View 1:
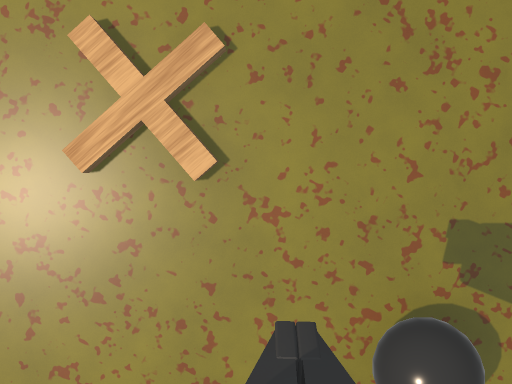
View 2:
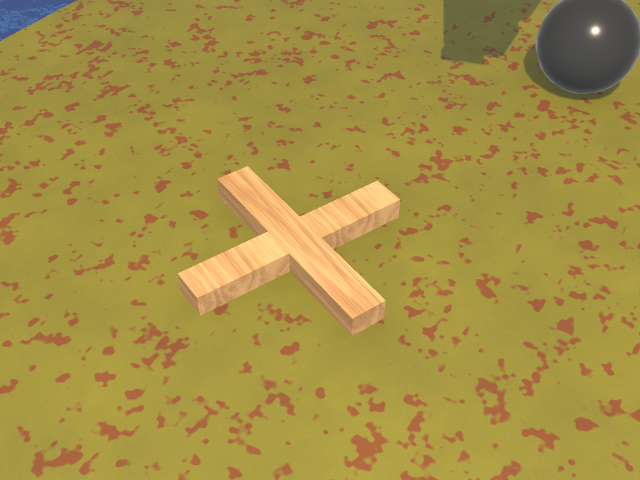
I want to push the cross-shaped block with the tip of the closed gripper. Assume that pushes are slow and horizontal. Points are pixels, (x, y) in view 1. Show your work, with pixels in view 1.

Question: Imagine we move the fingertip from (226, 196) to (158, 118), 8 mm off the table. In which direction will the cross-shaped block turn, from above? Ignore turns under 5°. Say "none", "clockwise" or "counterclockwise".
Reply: Center of mass: (145, 99)
Looking along the push, its line passes 1 mm left of the center of mass.
That leaves almost no lever to turn it.
Answer: none
